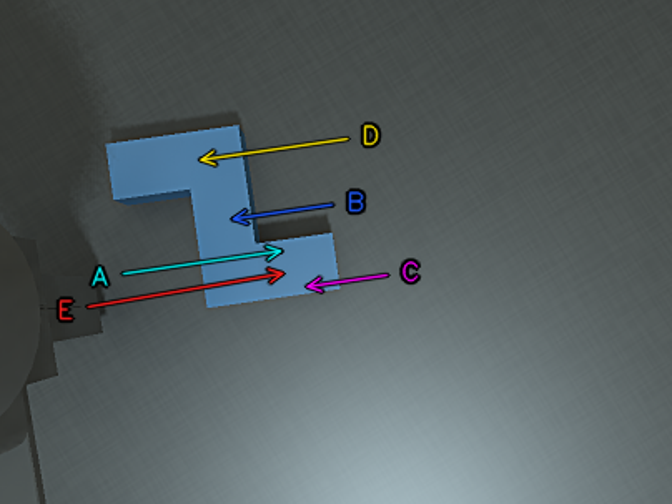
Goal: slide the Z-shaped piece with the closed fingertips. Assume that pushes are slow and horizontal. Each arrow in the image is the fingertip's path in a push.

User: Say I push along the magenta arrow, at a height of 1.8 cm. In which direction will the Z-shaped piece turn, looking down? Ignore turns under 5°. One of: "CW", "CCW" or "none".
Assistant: CW
